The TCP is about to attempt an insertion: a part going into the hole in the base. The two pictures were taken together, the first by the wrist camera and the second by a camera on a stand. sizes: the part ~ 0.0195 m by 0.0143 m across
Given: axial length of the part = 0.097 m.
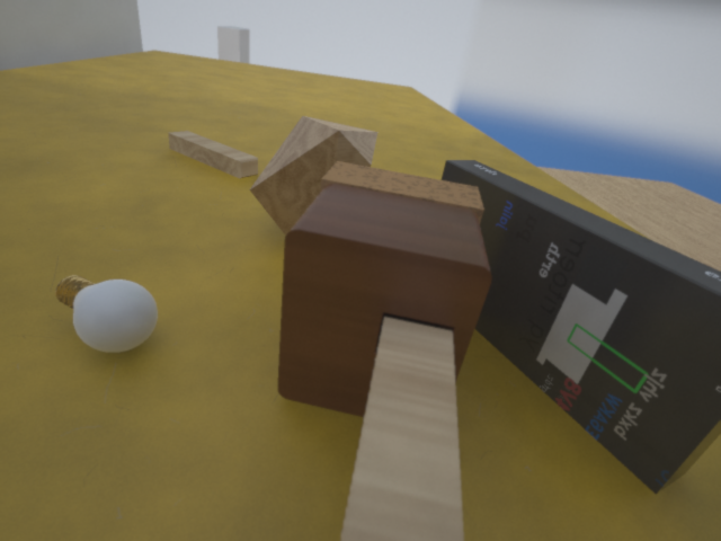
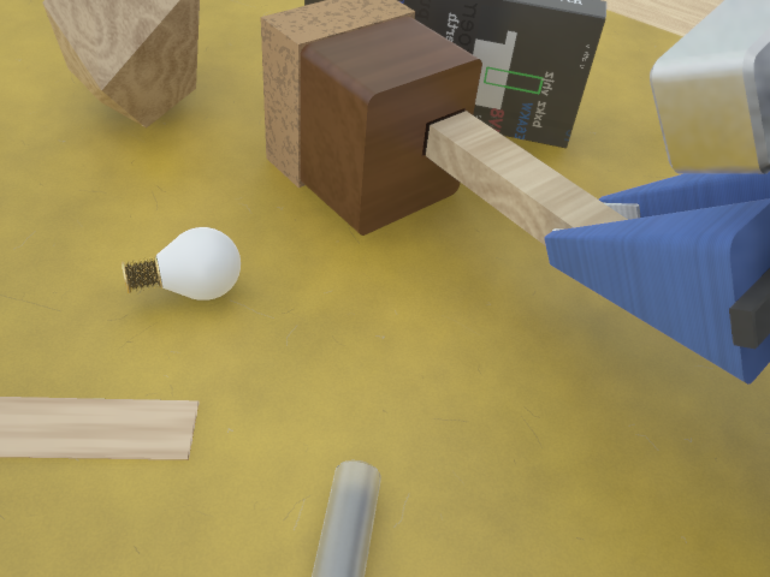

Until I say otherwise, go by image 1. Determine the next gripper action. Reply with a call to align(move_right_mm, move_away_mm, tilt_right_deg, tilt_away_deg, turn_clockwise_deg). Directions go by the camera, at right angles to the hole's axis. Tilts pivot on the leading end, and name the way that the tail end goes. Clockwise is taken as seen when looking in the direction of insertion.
align(0.0, 0.2, 0, 0, 0)
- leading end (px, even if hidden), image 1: (413, 340)
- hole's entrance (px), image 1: (413, 341)
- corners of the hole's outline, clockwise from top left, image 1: (383, 313), (454, 328), (441, 367), (375, 353)
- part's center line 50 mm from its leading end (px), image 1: (399, 508)
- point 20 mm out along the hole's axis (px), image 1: (409, 390)
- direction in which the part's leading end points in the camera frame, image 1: [0.16, -0.48, 0.86]
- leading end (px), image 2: (444, 132)
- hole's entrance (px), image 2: (443, 132)
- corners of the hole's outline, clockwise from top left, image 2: (426, 123), (465, 108), (459, 140), (422, 156)
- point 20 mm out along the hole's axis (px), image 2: (478, 156)
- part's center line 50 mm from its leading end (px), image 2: (535, 197)
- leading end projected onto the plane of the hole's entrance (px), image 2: (443, 131)
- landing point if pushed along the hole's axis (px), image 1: (413, 340)
